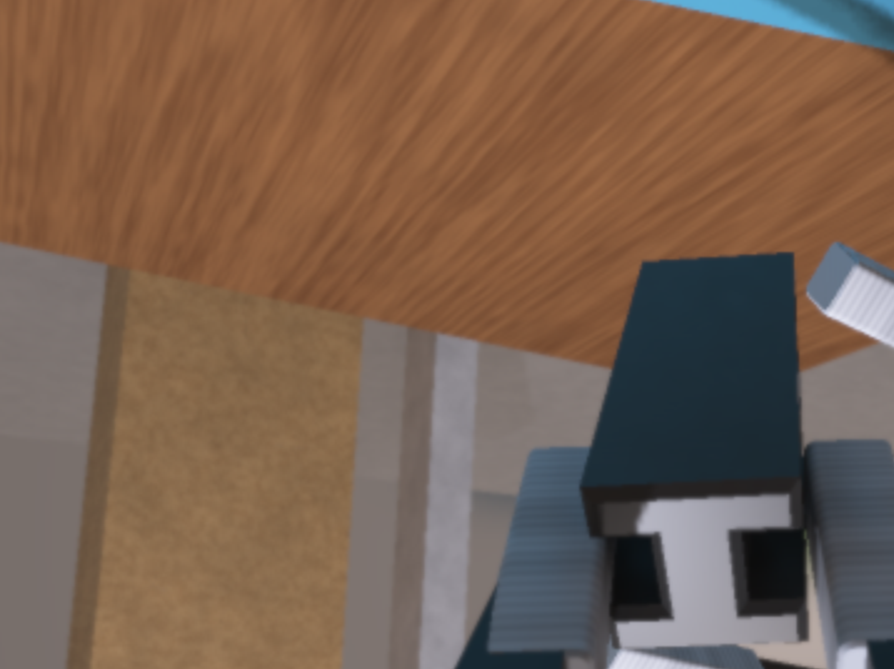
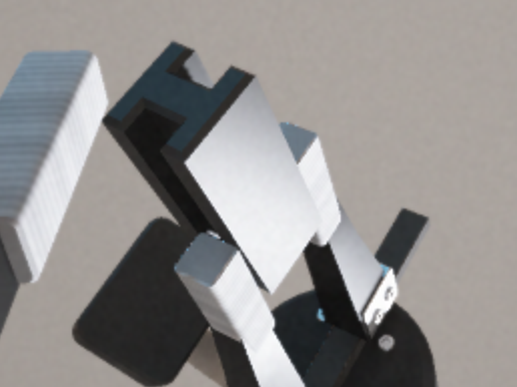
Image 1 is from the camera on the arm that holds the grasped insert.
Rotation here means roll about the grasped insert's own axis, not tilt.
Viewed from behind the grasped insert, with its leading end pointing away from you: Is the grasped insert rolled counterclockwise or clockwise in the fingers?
Counterclockwise
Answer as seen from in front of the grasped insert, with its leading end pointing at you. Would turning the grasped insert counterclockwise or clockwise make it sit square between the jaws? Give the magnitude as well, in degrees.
4° counterclockwise
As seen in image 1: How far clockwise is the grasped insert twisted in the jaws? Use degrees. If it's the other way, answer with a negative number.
-4
